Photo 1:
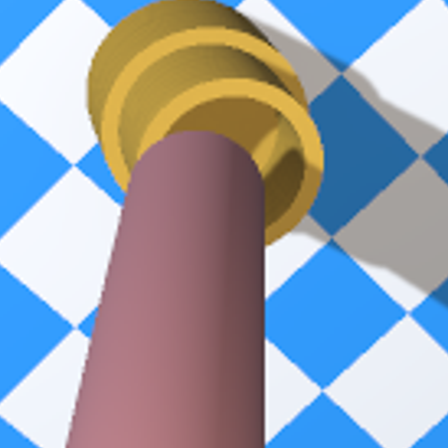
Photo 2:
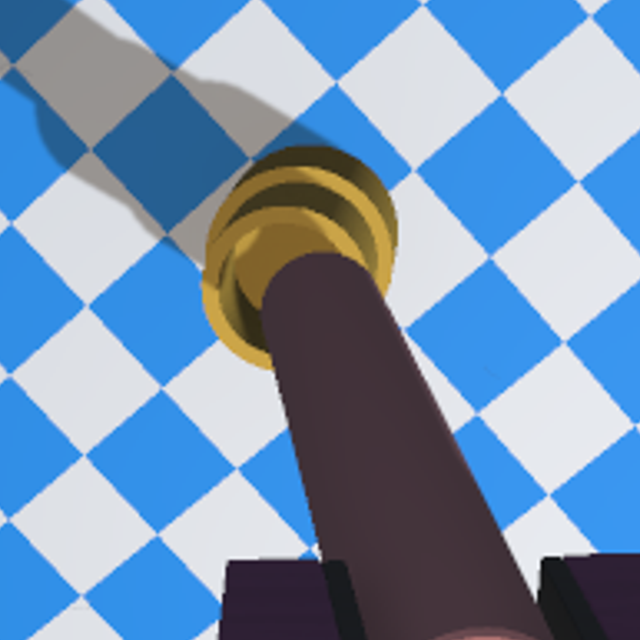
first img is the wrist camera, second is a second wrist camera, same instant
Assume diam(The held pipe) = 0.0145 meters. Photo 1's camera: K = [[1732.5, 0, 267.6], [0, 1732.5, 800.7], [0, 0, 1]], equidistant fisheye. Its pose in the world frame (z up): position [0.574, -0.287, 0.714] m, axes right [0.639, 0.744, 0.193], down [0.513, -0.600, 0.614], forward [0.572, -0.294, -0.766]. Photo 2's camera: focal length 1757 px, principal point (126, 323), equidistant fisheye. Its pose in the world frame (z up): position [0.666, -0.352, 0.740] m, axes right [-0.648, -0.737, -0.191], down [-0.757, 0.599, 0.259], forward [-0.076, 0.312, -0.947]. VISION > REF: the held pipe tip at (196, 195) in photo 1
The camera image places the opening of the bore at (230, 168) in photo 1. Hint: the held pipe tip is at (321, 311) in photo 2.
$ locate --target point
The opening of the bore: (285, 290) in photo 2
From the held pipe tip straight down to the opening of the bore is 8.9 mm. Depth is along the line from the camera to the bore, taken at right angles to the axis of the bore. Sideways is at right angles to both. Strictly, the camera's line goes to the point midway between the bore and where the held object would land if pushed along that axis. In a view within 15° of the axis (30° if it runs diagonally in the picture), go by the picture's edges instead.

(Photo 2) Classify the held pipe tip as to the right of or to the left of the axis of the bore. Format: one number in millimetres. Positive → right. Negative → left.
5.2
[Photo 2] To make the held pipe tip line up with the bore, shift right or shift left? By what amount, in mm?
left, 5.2 mm
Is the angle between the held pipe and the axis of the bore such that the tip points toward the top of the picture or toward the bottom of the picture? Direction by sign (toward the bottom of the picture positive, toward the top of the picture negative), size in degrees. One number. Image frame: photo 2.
-1
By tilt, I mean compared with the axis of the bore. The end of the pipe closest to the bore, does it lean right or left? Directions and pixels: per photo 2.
It leans left.
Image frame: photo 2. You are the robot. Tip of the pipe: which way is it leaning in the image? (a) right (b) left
b
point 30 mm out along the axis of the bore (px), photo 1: (285, 261)
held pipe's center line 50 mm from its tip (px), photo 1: (174, 380)
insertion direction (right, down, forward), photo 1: [-0.19, -0.61, 0.77]
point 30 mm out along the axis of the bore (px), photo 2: (256, 358)
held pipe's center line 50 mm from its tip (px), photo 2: (379, 465)
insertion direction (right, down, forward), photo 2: [0.19, -0.26, 0.95]
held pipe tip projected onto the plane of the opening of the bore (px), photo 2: (327, 292)
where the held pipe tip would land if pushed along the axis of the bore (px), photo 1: (183, 170)
